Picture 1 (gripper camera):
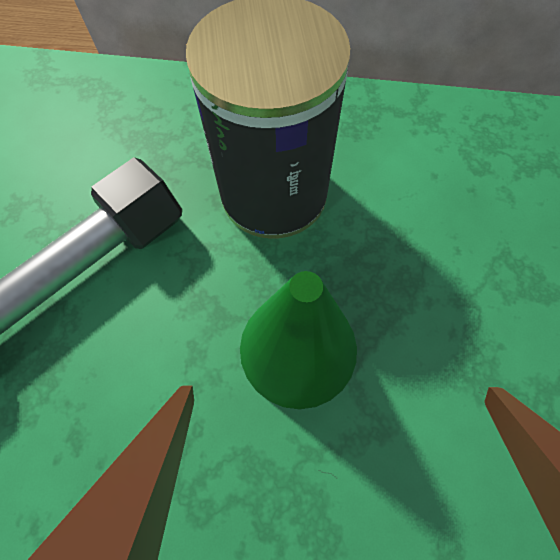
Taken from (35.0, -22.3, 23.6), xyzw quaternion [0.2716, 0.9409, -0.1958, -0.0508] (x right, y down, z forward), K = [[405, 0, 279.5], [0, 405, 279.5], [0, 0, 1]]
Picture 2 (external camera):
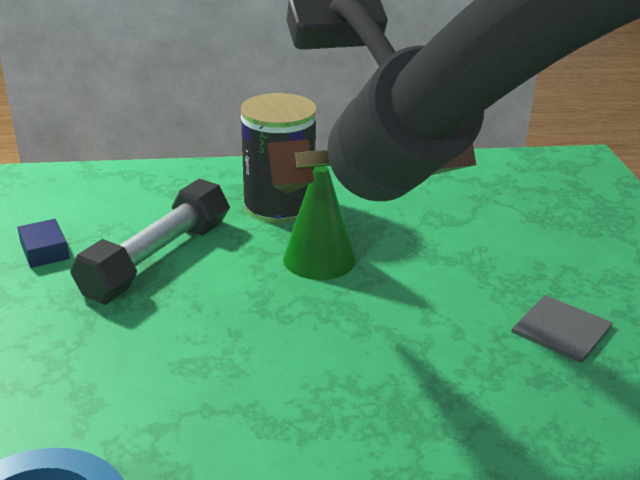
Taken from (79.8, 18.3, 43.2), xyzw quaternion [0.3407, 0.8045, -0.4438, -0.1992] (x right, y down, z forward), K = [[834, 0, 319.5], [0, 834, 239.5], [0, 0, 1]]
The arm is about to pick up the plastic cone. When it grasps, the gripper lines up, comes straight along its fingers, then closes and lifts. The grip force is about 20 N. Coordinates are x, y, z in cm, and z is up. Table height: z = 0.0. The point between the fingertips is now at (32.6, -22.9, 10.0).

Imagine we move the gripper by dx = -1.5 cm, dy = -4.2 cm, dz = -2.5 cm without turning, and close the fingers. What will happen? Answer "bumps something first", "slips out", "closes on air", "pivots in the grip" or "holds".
holds
